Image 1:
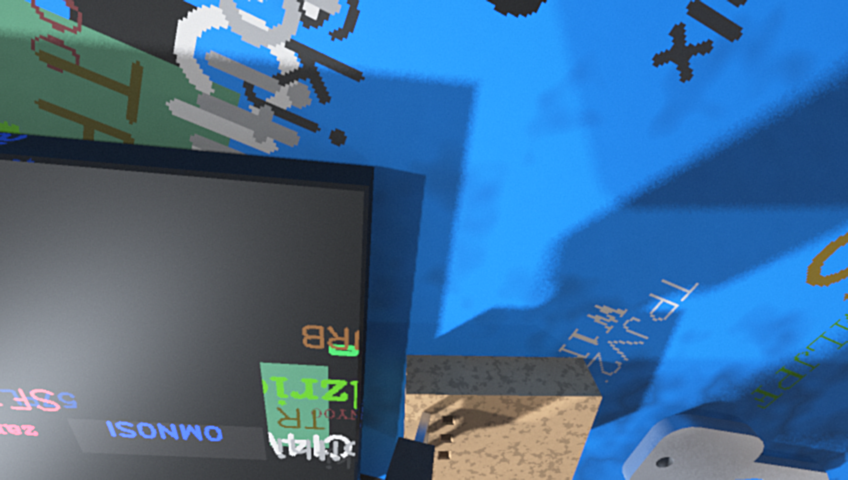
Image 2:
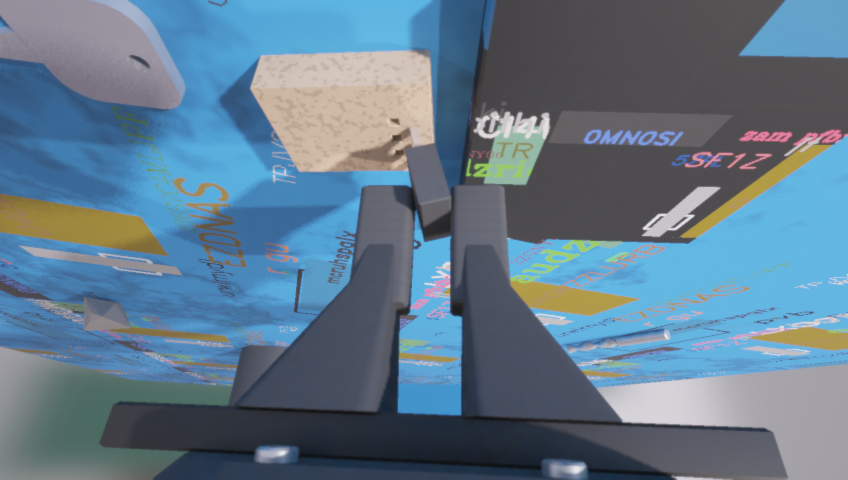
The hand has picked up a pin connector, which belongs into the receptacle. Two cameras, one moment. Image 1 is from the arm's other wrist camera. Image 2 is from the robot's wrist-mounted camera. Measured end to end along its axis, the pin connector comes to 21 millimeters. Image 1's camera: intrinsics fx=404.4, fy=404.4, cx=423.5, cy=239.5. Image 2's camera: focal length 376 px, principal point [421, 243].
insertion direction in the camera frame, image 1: [-0.02, -0.48, 0.88]
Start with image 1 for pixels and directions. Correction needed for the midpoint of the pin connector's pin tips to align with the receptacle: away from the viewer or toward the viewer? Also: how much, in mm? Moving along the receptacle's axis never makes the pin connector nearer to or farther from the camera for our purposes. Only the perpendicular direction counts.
away, 2.1 mm
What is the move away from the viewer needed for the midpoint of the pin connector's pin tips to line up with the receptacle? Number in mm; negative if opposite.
2.1
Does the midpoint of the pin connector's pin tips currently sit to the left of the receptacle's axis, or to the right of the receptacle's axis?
left
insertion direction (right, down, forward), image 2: [0.04, -0.90, 0.43]
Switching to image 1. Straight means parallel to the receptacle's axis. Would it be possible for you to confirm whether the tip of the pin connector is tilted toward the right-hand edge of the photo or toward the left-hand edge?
It is tilted toward the right-hand edge.
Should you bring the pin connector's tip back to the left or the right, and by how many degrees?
The left, 15°
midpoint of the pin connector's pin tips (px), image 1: [424, 434]
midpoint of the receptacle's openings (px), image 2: [396, 139]
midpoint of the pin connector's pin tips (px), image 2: [415, 145]
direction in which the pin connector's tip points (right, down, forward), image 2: [-0.21, -0.87, 0.44]
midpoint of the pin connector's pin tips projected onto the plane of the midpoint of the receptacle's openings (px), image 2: [415, 143]
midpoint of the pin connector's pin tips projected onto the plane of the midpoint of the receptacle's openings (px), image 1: [424, 432]
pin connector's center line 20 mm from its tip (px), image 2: [435, 219]
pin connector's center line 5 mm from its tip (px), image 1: [418, 458]
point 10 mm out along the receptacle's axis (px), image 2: [393, 175]
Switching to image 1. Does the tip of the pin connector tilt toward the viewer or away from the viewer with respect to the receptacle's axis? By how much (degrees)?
away, 1°
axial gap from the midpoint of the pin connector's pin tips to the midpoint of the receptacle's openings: 0.4 mm
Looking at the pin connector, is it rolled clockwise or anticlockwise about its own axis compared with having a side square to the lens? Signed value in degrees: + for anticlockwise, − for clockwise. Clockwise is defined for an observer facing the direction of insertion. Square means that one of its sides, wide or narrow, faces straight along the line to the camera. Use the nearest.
7
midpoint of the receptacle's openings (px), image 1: [446, 438]
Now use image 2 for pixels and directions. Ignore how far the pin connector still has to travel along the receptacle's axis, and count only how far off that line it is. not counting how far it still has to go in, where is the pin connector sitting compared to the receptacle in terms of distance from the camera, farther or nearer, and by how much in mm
farther, 1.1 mm
